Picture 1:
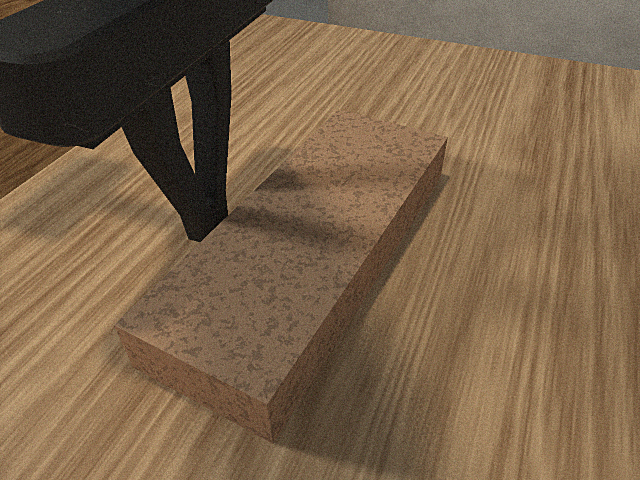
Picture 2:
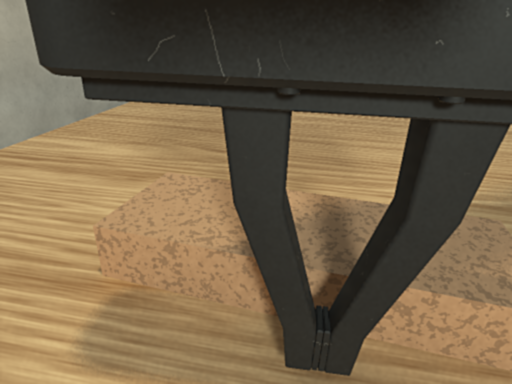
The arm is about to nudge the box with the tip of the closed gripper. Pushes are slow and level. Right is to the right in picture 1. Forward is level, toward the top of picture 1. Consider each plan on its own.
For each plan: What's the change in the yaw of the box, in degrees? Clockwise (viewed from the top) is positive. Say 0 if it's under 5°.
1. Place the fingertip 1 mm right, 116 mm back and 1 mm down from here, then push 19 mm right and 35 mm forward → 0
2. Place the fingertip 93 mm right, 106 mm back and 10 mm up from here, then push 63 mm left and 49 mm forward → 22
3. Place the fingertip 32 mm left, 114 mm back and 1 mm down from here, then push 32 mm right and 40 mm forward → 0
